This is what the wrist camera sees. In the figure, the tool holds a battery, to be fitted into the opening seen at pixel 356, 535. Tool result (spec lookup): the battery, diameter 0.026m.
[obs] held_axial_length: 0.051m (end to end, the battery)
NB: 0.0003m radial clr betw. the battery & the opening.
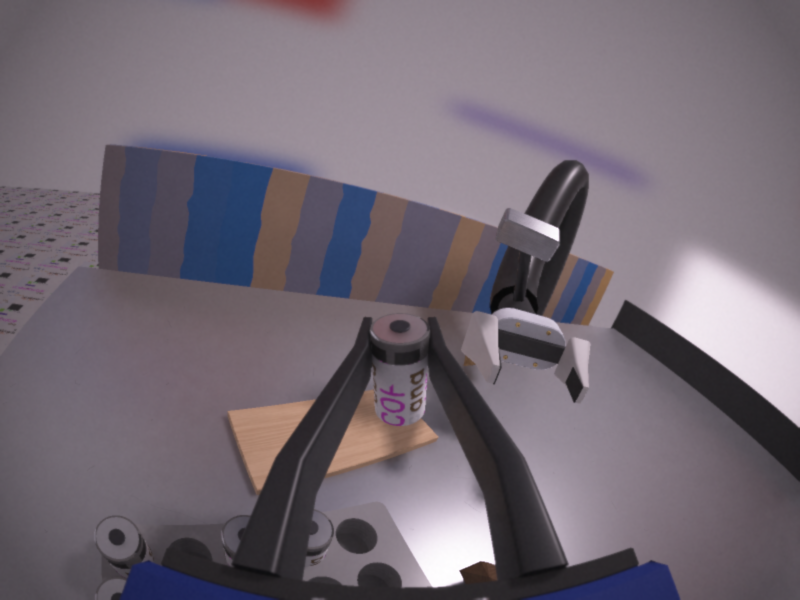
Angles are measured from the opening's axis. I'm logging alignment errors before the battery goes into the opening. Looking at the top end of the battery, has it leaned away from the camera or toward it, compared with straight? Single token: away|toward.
toward

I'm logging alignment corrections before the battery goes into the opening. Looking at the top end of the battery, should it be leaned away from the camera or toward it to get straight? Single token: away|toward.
away

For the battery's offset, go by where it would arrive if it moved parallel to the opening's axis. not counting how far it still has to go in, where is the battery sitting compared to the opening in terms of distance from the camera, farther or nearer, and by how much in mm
farther, 30.1 mm

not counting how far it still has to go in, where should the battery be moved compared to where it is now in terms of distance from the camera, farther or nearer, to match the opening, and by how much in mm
nearer, 30.1 mm

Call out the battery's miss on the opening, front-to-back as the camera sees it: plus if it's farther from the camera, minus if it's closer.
+30.1 mm

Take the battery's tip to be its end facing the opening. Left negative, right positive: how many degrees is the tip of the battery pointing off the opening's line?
15°

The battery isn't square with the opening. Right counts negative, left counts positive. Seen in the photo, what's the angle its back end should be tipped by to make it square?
-15°
